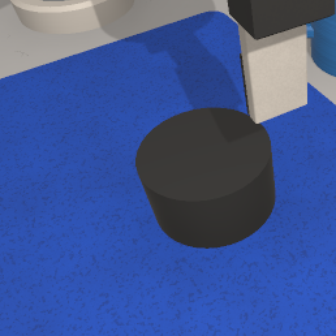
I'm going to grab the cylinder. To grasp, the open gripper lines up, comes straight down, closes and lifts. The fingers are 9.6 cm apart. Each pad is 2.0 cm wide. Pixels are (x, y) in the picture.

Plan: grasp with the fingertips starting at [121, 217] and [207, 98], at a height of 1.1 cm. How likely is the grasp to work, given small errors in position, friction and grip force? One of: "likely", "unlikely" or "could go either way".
unlikely
